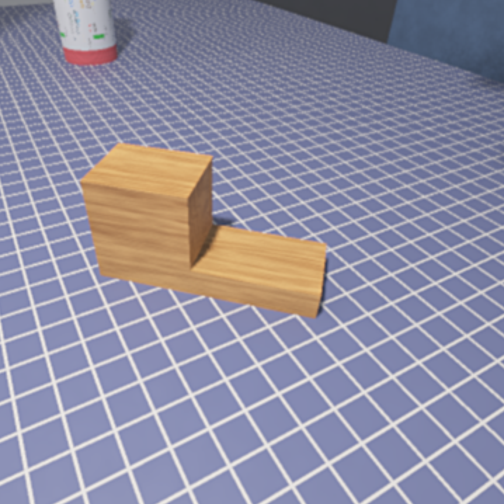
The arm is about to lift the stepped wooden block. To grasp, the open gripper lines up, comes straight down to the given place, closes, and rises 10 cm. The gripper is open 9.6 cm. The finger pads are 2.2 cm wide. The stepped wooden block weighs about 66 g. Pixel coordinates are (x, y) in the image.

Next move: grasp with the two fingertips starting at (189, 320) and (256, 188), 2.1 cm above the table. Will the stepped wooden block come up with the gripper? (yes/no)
no
